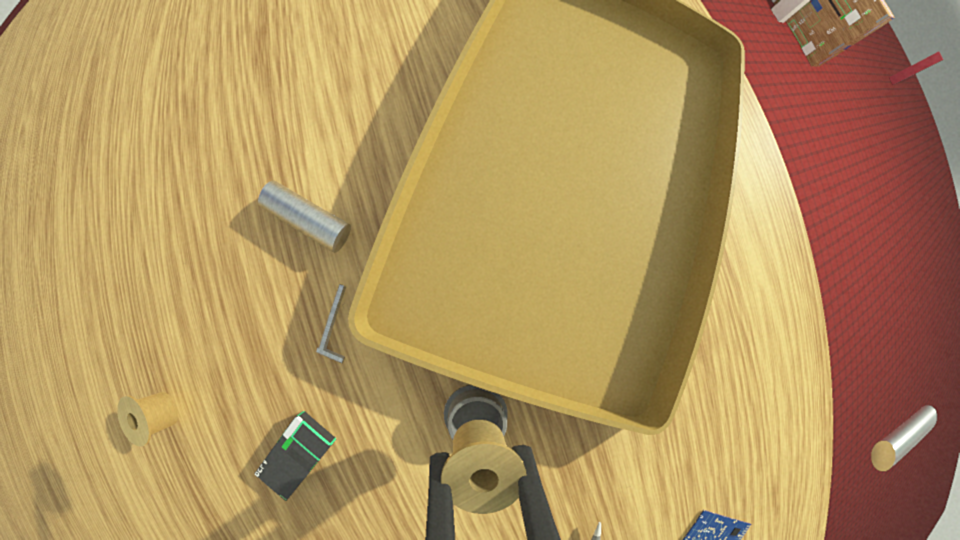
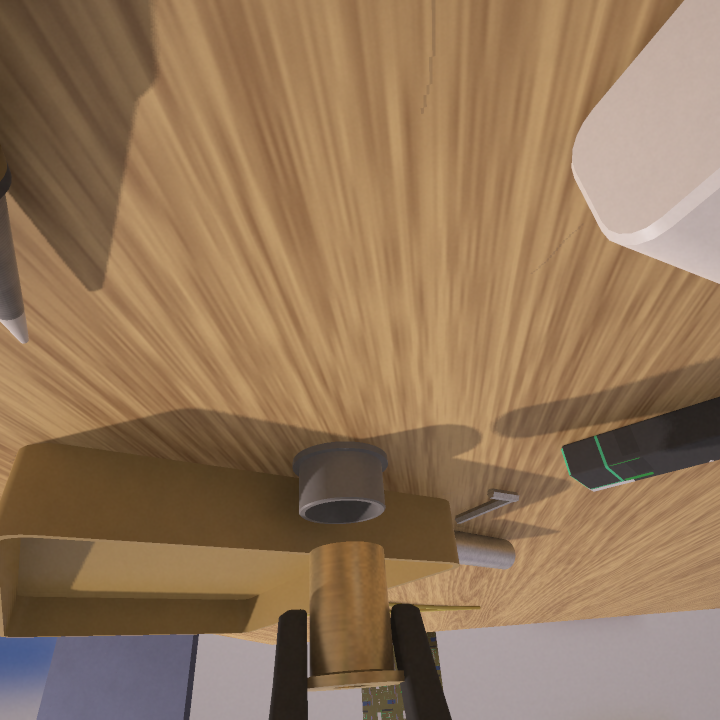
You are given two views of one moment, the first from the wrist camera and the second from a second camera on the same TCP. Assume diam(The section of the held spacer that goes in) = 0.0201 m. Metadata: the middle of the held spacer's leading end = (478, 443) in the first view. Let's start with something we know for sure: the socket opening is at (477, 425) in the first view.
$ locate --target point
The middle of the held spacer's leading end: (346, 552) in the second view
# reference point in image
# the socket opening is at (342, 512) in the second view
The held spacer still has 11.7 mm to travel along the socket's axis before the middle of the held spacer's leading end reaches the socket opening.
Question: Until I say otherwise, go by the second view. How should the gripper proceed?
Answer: Swing the held spacer's tail end 2 degrees away from the camera, pivoting on its leading end. Move the held spacer 1 mm left and 3 mm away from the camera. Then push it straight in.
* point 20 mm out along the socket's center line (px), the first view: (480, 443)
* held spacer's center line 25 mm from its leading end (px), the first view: (483, 473)
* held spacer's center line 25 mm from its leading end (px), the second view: (351, 661)
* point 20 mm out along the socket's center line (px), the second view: (345, 588)
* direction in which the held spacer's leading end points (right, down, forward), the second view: [-0.07, -0.80, 0.59]
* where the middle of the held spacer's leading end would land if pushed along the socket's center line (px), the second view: (344, 508)
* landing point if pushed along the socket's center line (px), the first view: (477, 432)
